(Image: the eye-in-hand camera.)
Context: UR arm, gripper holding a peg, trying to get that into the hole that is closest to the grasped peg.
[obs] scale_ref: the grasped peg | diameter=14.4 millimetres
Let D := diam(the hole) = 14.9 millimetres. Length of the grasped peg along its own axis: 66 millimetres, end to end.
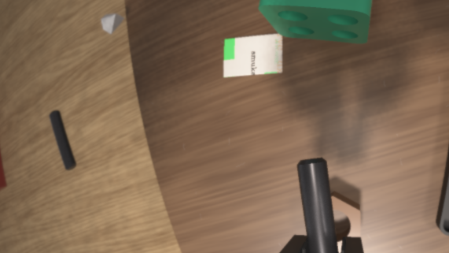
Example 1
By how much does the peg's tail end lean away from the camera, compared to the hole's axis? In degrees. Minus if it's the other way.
-3.6
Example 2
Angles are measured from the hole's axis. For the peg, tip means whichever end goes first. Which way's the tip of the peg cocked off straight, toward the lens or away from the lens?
Away
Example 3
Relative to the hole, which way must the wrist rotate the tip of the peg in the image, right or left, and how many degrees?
Right, 14.0 degrees
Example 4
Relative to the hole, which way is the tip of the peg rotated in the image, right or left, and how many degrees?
Left, 14.0 degrees
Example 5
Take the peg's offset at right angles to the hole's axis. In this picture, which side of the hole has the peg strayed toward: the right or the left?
It has strayed toward the left.
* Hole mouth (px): (342, 19)
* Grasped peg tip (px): (311, 158)
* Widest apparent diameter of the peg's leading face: 22 px
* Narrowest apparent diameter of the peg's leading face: 1 px
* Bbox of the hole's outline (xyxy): [327, 14, 357, 25]
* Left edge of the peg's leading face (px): (300, 160)
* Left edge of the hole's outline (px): (327, 17)
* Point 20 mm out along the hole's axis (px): (337, 59)
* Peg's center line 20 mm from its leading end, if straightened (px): (306, 200)
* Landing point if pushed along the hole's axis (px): (329, 18)
